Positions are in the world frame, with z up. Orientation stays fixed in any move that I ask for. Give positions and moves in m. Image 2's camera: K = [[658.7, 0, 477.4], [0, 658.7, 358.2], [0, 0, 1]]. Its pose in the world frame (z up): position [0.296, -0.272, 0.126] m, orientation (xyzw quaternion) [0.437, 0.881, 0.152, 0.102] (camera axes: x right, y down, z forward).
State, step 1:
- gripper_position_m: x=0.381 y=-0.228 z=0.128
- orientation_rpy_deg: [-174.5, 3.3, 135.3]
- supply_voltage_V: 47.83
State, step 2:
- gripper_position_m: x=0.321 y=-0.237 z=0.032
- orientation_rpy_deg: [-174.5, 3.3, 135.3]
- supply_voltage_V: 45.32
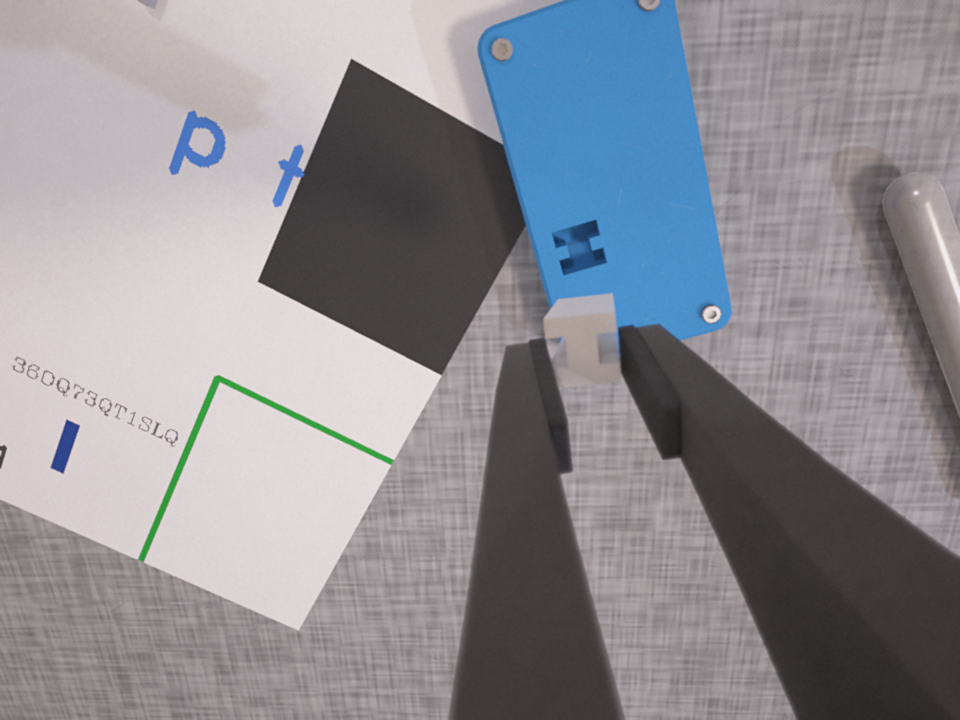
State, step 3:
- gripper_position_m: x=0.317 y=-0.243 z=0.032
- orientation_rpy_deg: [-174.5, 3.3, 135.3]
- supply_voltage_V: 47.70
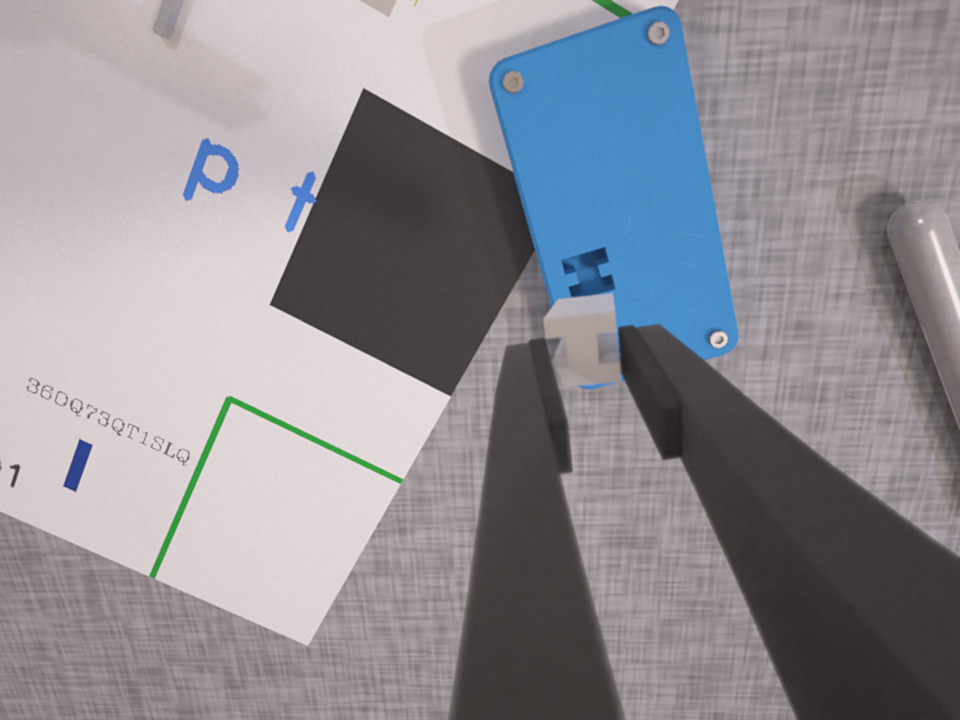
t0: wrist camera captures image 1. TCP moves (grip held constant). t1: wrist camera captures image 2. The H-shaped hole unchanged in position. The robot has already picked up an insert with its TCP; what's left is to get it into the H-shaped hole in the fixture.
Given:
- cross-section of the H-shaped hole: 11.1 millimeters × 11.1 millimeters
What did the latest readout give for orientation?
[-174.5, 3.3, 135.3]
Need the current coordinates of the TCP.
x=0.317 y=-0.243 z=0.032
